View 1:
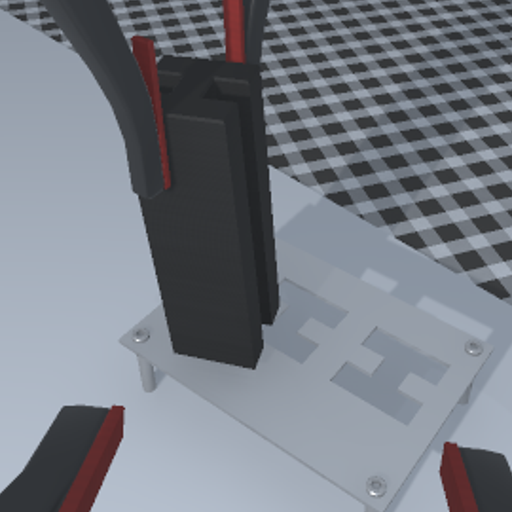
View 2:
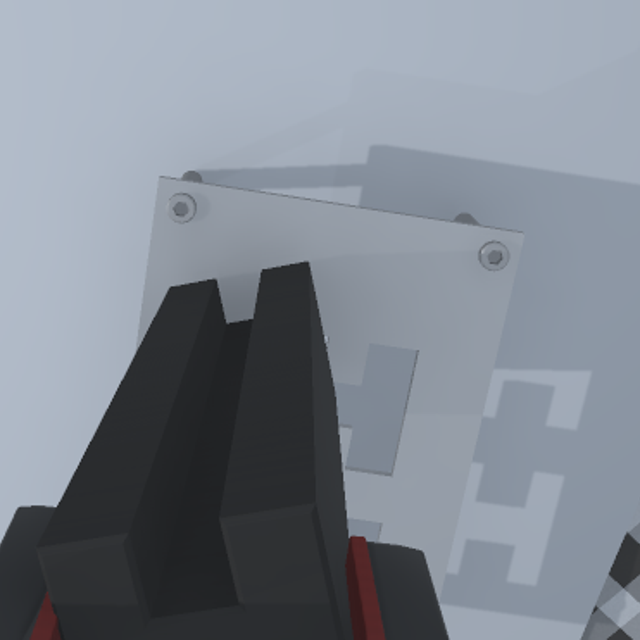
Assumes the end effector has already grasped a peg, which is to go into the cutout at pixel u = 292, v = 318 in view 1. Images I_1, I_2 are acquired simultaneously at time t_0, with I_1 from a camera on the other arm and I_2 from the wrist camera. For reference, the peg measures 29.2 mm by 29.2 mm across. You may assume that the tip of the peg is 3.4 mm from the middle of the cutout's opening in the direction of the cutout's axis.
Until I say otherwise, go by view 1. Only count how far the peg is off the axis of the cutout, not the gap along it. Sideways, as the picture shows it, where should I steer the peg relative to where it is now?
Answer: Further right
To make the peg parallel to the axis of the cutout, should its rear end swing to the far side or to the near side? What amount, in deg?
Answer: far side, 1°
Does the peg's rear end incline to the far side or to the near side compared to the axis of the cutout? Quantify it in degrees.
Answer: near side, 1°
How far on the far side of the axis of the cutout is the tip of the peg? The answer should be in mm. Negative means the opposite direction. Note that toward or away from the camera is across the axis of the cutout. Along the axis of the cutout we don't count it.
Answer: -7.2
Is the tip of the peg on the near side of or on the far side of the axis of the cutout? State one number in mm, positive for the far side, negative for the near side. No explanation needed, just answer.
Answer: -7.2
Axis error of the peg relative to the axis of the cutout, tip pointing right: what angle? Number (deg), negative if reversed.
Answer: 3
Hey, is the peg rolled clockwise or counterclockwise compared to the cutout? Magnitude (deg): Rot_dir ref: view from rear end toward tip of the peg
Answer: counterclockwise, 21°
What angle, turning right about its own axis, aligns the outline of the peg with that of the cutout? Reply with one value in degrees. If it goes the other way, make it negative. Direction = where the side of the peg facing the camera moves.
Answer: -21
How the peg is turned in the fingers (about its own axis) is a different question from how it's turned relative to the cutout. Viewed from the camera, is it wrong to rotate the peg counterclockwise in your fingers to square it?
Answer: Yes
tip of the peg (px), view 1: (228, 329)
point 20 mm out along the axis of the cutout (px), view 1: (293, 279)
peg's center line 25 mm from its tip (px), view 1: (221, 280)
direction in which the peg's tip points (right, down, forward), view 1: [0.03, 0.77, 0.63]
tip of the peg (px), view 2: (253, 339)
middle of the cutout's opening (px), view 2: (337, 404)
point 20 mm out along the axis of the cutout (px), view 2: (345, 447)
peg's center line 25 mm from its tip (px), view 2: (246, 384)
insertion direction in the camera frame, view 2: [0.01, -0.24, 0.97]
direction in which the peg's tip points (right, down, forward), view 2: [0.06, -0.21, 0.98]
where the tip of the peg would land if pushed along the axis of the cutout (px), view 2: (253, 333)
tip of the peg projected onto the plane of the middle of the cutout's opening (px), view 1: (229, 336)
